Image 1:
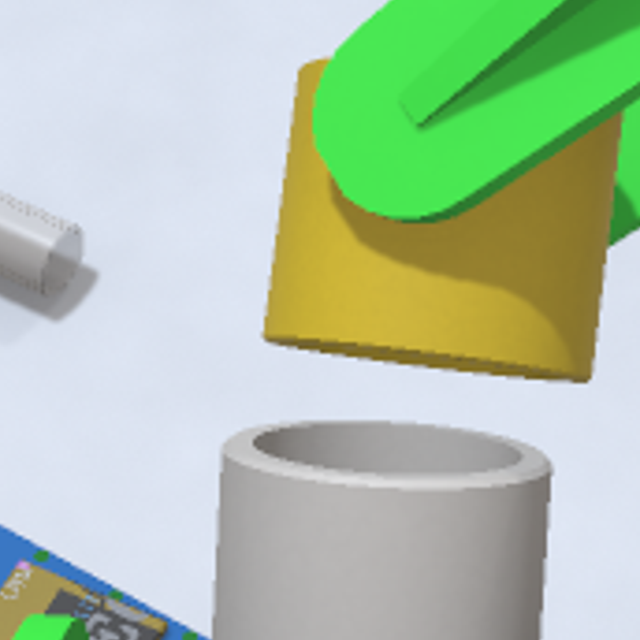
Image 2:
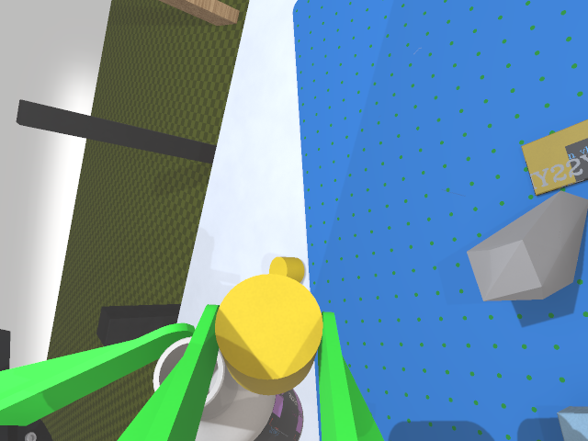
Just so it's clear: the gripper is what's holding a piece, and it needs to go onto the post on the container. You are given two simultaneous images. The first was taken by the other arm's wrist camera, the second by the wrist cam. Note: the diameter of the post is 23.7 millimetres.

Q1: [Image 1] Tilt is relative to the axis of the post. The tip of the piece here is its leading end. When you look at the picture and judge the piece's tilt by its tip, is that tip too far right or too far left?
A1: The tip is too far left.
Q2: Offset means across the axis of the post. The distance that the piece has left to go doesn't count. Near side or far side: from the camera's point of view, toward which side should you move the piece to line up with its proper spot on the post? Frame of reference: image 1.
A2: Near side
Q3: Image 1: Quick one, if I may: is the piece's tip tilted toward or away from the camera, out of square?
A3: Toward
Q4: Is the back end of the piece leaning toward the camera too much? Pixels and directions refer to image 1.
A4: No
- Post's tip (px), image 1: x=388, y=447
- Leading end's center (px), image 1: x=426, y=362
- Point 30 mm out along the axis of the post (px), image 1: x=413, y=26
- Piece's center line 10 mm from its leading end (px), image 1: x=441, y=248
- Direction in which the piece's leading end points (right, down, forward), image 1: [-0.12, 0.99, -0.09]
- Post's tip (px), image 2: x=188, y=373
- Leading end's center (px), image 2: x=269, y=346
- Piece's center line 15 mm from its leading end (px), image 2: x=269, y=332
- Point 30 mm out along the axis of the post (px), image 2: x=148, y=348
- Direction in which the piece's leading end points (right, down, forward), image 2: [-0.04, 0.51, 0.86]
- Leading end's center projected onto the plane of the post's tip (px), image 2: x=271, y=349
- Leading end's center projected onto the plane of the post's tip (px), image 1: x=425, y=392
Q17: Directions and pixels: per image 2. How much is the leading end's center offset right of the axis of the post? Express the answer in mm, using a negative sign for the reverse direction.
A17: +27
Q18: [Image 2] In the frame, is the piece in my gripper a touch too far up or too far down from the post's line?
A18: up
